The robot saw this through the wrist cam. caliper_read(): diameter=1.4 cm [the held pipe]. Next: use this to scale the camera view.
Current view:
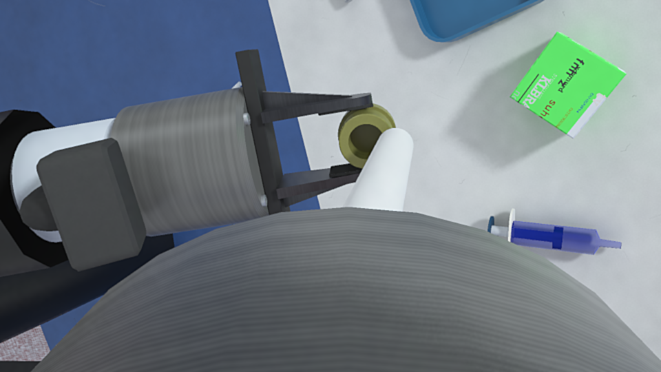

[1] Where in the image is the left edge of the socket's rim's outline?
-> [348, 141]
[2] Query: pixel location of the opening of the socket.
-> [366, 141]
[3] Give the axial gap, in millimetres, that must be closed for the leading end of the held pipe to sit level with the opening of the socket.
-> Hard to tell when looking along the axis: probably 2 to 25 mm. A look from the side would help.
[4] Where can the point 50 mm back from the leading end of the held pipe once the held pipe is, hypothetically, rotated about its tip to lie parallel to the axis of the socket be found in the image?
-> [400, 178]
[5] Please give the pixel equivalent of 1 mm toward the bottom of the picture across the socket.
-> 2.5
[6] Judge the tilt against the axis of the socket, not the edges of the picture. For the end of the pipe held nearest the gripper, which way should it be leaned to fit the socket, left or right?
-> right
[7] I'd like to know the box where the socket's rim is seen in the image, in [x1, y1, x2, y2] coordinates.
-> [348, 123, 384, 159]
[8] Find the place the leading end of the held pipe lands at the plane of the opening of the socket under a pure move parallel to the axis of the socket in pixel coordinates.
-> [394, 143]
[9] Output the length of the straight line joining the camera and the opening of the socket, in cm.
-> 21.6 cm
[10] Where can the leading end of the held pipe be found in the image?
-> [395, 145]
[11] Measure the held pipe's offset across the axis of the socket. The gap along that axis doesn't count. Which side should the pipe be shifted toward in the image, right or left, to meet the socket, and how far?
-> Left, 11.4 mm
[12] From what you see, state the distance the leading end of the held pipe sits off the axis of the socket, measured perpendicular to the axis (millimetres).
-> 11.4 mm
